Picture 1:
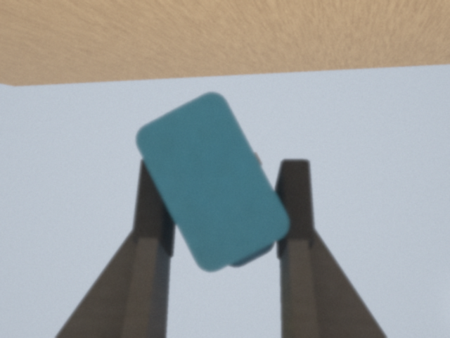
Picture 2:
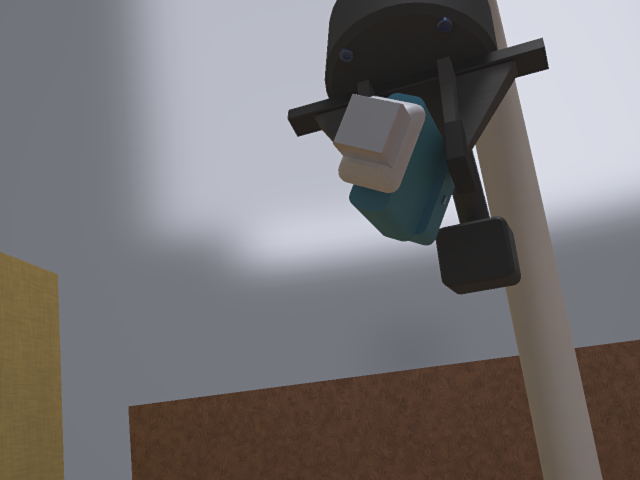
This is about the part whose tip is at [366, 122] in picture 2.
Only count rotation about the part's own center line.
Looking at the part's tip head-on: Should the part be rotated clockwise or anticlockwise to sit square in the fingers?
Anticlockwise
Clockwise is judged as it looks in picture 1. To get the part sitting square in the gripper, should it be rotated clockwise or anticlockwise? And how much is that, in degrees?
28° clockwise
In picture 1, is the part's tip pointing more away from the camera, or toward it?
Away
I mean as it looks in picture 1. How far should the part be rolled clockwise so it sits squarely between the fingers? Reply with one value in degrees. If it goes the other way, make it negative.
28
